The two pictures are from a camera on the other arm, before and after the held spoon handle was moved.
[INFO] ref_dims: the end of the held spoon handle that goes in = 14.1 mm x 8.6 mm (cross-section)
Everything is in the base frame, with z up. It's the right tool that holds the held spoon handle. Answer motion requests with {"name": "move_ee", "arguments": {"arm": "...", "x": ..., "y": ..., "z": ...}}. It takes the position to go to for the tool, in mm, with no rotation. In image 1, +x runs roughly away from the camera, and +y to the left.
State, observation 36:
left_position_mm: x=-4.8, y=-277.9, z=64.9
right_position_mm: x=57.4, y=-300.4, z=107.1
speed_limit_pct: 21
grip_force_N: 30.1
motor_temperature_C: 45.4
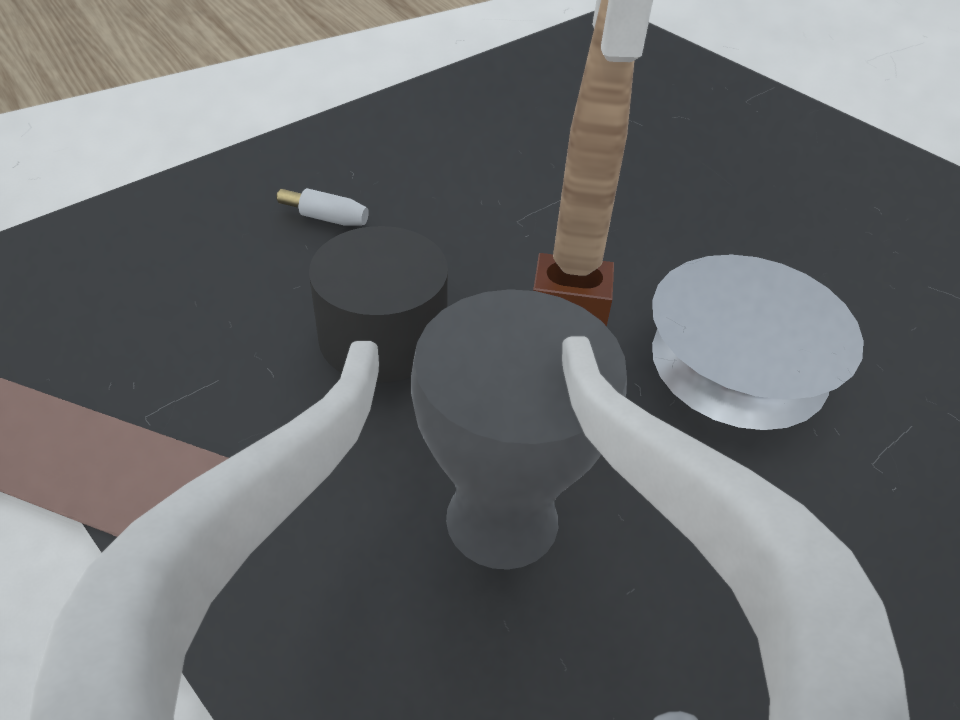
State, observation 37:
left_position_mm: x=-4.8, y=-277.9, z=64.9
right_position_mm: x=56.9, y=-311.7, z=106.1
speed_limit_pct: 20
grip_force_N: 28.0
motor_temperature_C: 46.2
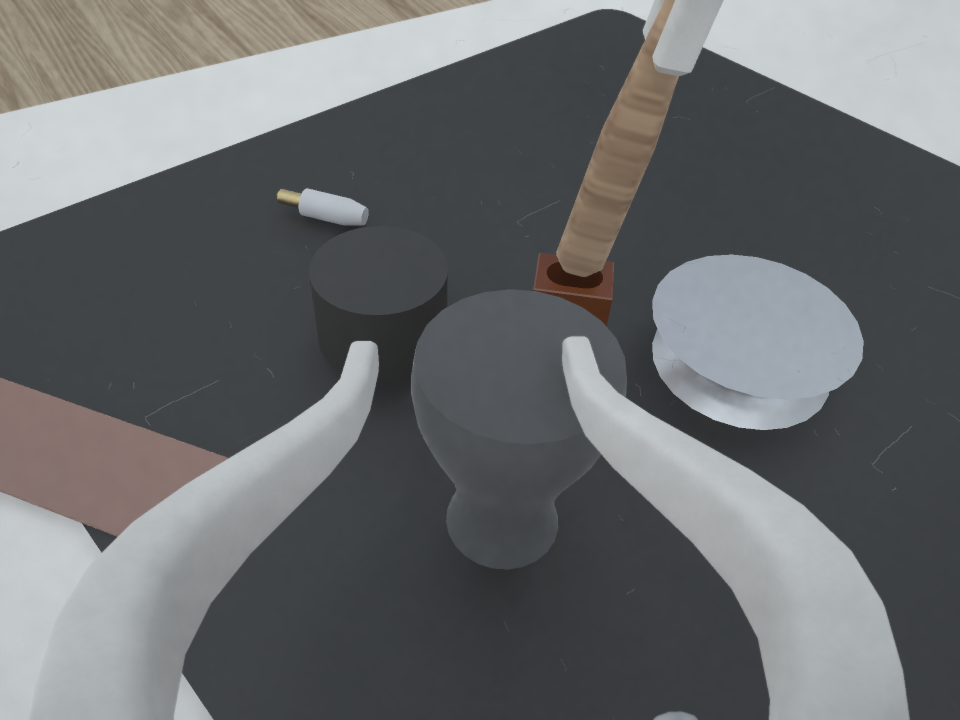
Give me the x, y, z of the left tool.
x=-4.8, y=-277.9, z=64.9
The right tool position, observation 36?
x=57.4, y=-300.4, z=107.1
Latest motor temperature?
46.2 C
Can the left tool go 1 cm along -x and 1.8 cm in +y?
{"name": "move_ee", "arguments": {"arm": "left", "x": -14.8, "y": -259.9, "z": 64.9}}
